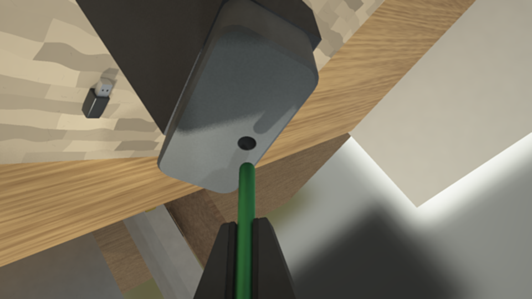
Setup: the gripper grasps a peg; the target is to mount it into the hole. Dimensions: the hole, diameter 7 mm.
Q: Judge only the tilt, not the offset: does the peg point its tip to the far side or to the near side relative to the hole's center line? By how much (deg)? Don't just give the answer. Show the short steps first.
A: If it were straight, the peg would be seen about 46° from end-on
It's seen about 55° from end-on
Its tail end leans 55 - 46 = 9° to the far side, so its tip points to the near side
So: Near side, 9°
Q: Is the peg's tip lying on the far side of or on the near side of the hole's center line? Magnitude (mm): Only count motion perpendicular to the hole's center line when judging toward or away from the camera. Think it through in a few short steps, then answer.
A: Tip at [247, 163], hole at [246, 143]
Gap along the axis ≈ 10.2 mm
Pushed straight in, it lands at [248, 144]
Its miss has a component of 0.5 px to the far side
Scale that way ≈ 1.96 px/mm
Offset = 0.5 / 1.96 = 0.3 mm
So: Far side, 0.3 mm
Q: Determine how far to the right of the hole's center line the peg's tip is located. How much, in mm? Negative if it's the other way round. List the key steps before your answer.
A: Tip at [247, 163], hole at [246, 143]
Gap along the axis ≈ 10.2 mm
Pushed straight in, it lands at [248, 144]
Its miss has a component of 1.4 px right
Scale that way ≈ 2.66 px/mm
Offset = 1.4 / 2.66 = 0.5 mm
So: 0.5
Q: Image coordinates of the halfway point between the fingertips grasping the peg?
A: [247, 223]
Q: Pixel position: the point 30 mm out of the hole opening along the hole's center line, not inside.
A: [243, 209]
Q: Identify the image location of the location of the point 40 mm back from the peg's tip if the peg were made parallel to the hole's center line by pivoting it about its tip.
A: [241, 275]
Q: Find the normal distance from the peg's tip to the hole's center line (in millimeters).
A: 0.6 mm
